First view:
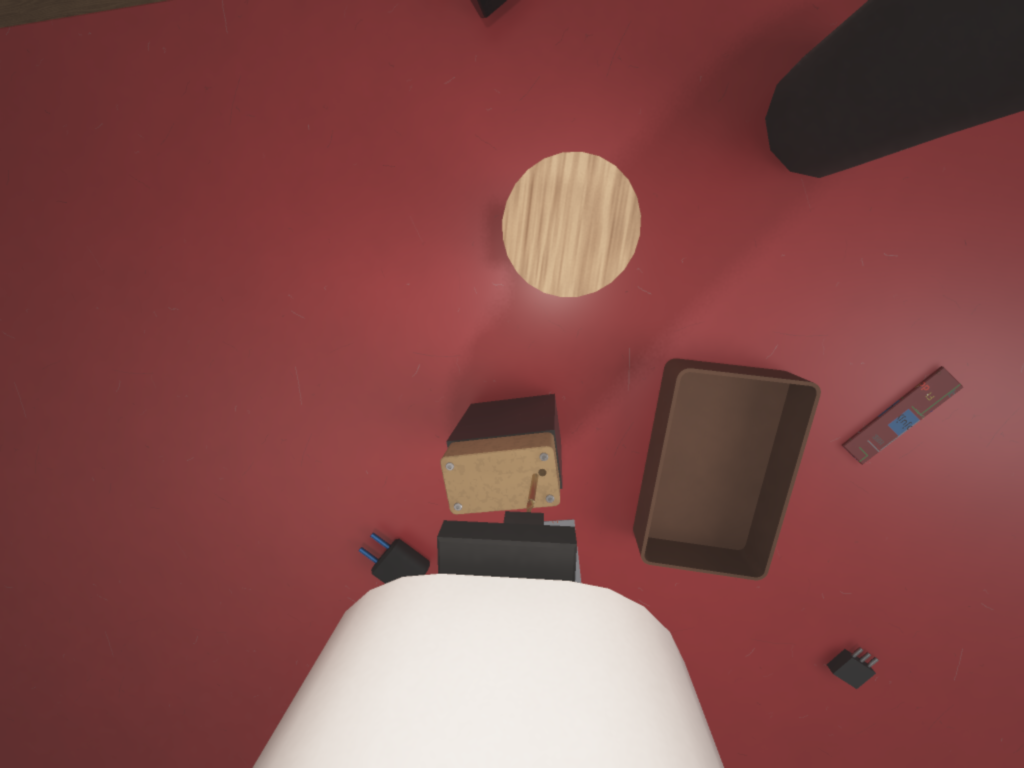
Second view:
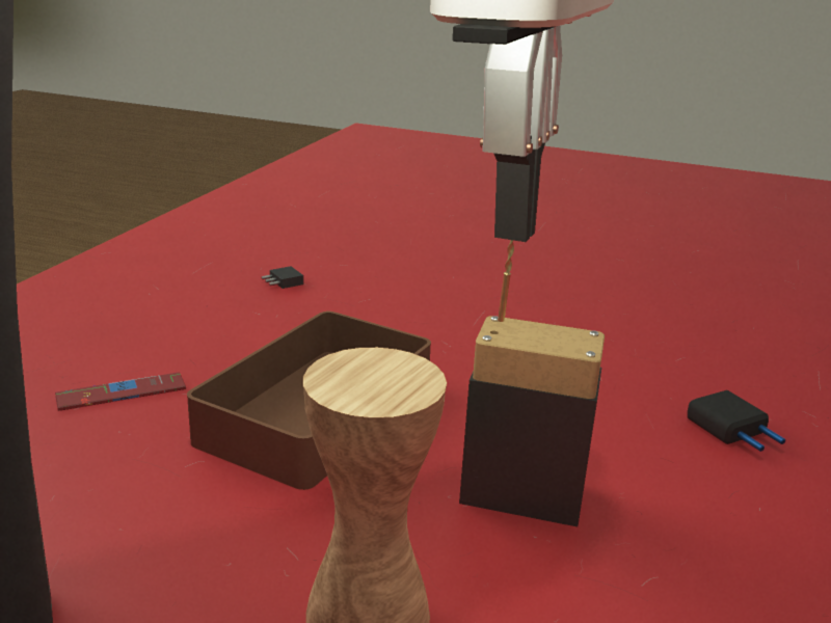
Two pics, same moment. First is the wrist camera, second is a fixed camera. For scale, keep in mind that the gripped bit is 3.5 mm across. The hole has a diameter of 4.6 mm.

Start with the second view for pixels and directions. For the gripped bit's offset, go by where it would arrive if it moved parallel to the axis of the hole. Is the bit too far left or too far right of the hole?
right
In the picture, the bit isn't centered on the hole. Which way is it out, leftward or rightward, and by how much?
Rightward, 2.8 mm
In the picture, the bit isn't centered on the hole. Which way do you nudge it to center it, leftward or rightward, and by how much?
Leftward, 2.8 mm
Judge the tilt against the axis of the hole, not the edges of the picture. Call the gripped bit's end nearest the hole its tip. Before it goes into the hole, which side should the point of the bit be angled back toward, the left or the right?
It should be angled back toward the right.
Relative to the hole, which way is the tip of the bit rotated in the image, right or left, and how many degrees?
Left, 2.1 degrees
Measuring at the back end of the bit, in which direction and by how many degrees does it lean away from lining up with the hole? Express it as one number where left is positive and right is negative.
-2.1°
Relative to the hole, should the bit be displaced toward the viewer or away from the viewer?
Away from the viewer
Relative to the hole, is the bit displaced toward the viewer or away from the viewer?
Toward the viewer
